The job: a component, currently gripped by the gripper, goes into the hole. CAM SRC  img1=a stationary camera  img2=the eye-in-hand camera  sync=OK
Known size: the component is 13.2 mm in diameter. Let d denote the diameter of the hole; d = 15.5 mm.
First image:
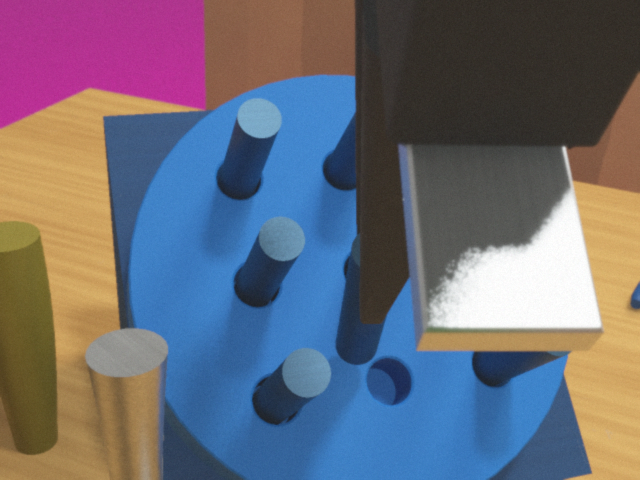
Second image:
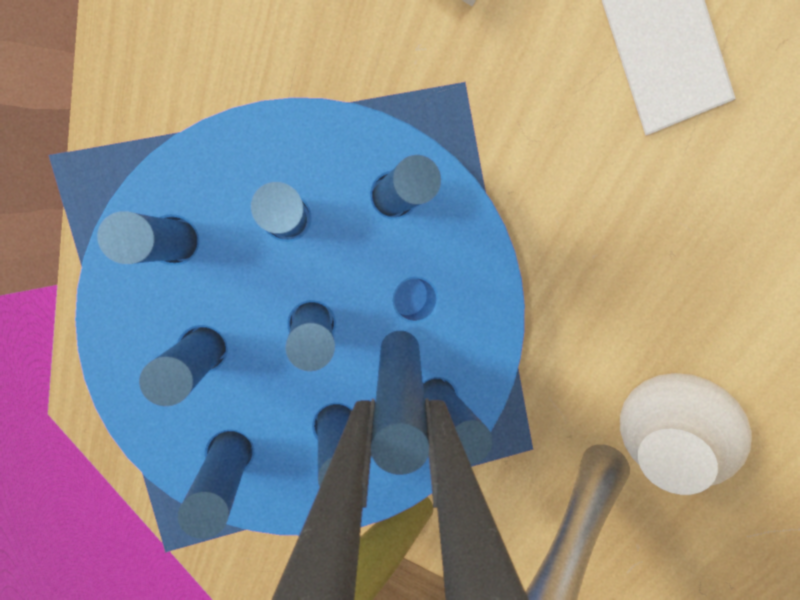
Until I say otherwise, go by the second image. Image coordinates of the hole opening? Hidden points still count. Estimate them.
(415, 299)
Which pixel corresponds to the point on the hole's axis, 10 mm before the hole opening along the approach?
(421, 302)
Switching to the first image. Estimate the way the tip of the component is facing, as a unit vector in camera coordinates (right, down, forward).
[-0.05, 0.51, 0.86]
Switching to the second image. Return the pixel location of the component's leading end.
(400, 348)
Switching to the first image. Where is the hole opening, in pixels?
(389, 381)
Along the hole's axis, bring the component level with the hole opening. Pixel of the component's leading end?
(345, 354)
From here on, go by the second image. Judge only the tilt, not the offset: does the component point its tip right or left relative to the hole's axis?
right
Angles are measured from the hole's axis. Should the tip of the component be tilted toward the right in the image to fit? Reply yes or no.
no
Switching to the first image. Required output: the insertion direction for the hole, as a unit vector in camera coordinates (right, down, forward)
[-0.24, 0.35, 0.90]
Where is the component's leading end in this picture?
(356, 345)
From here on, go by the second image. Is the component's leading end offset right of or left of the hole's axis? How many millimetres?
left, 7.9 mm
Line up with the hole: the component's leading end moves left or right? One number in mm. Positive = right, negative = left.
7.9
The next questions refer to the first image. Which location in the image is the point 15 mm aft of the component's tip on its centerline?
(360, 325)
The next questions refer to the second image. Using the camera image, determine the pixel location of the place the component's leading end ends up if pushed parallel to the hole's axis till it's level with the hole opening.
(394, 341)
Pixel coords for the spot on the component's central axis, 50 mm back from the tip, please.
(400, 424)
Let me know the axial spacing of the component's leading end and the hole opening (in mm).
13.2 mm
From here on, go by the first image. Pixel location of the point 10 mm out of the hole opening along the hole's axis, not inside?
(399, 375)
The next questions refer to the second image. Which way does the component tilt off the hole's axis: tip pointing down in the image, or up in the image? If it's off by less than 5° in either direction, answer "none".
up
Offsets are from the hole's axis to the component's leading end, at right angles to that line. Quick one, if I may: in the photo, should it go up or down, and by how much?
Up, 15.1 mm
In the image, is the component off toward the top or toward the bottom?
Bottom
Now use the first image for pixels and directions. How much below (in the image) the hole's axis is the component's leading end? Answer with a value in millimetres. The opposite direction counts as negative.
-8.1
